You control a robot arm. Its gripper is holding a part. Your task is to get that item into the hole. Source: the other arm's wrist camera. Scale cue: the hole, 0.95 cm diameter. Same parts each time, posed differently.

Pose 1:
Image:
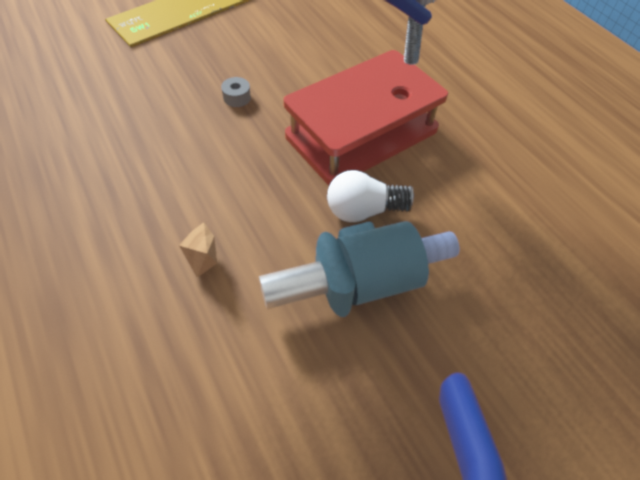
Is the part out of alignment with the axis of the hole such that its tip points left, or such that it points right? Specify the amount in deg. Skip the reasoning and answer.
right, 4.9°

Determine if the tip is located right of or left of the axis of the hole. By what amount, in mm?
right, 1.9 mm

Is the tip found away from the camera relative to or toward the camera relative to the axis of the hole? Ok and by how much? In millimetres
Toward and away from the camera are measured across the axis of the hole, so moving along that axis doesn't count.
toward, 0.5 mm
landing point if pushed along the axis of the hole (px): [404, 93]

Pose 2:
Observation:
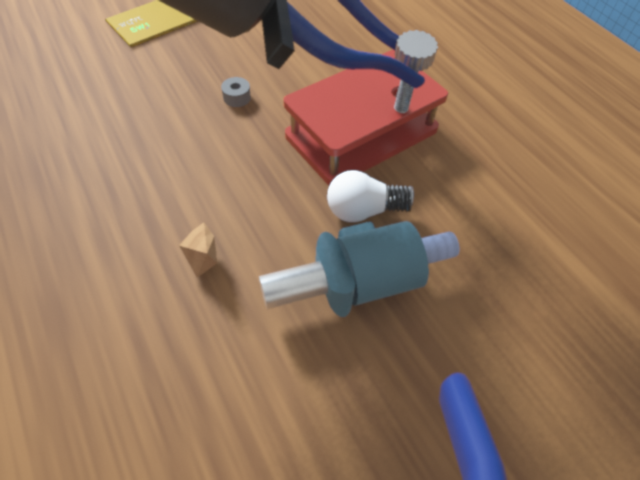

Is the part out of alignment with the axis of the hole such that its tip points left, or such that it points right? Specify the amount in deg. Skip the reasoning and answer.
left, 1.8°

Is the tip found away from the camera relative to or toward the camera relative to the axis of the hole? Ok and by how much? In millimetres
toward, 13.9 mm
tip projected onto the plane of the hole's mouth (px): [401, 109]

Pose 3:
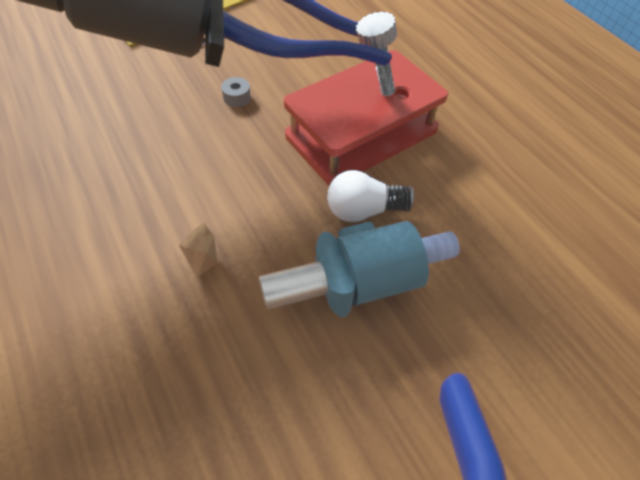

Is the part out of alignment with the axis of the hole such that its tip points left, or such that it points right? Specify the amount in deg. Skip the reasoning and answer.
right, 16.4°

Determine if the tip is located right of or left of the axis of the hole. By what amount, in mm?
left, 7.3 mm

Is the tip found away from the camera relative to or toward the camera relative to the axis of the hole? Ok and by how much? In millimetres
toward, 2.9 mm
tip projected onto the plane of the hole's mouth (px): [387, 93]

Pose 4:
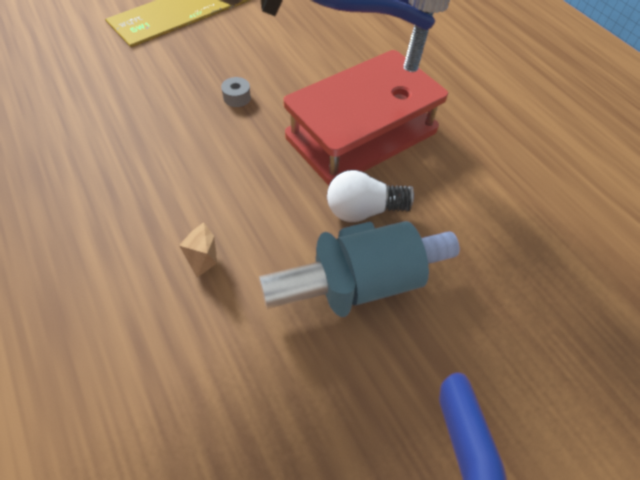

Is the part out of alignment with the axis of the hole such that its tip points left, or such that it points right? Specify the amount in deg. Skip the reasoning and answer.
left, 3.3°

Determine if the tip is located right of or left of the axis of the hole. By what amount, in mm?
right, 2.3 mm

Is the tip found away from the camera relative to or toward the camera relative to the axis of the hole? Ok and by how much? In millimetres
toward, 0.1 mm
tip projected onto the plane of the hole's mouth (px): [405, 93]

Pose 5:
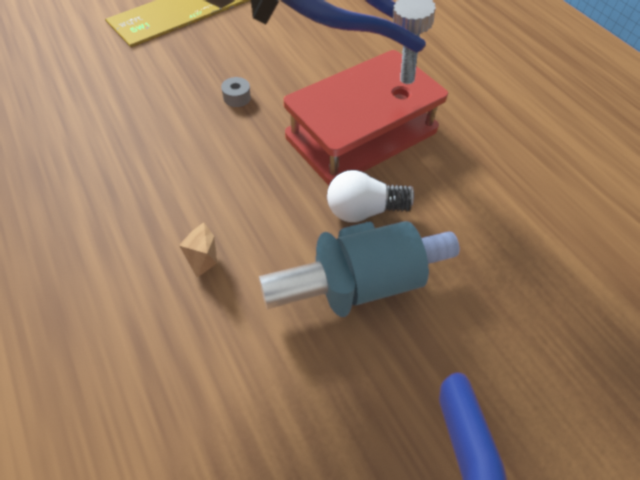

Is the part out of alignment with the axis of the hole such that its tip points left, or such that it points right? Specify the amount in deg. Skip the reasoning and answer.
right, 5.0°

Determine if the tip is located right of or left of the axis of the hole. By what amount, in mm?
right, 1.9 mm

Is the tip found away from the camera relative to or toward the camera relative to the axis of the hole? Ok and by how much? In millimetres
toward, 3.6 mm
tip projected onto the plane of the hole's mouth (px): [403, 97]

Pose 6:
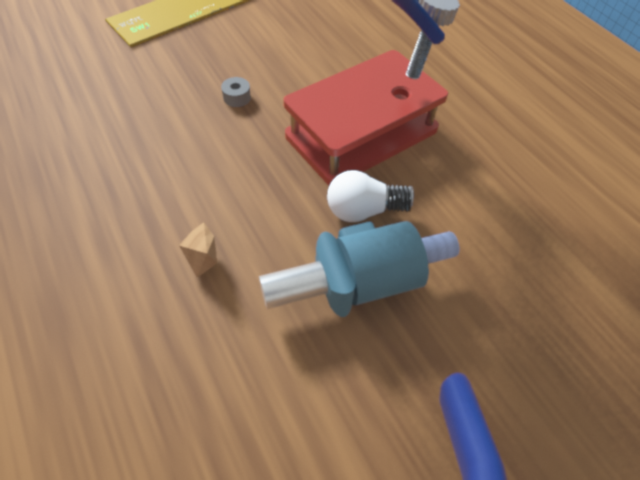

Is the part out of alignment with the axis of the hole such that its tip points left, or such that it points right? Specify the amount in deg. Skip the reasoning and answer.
left, 7.4°

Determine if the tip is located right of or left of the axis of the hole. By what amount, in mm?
right, 4.2 mm

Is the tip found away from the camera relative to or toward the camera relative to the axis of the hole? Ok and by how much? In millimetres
away, 2.2 mm
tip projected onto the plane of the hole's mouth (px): [409, 91]

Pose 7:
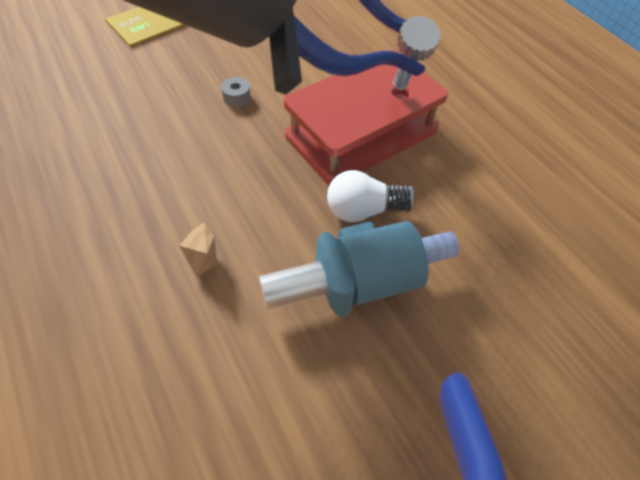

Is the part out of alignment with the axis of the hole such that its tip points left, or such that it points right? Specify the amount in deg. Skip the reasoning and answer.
left, 6.9°

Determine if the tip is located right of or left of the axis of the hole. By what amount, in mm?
left, 1.6 mm

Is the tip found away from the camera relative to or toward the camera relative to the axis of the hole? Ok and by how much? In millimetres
toward, 0.6 mm
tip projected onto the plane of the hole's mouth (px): [398, 92]

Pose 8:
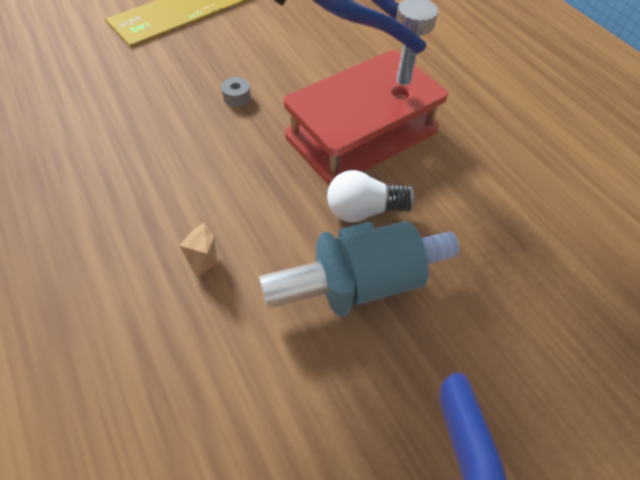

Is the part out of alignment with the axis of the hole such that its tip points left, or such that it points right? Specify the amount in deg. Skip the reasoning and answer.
0.0°

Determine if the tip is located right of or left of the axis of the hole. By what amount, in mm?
0.0 mm

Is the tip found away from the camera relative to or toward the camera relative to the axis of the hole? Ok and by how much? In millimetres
0.0 mm
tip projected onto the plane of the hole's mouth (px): [401, 92]
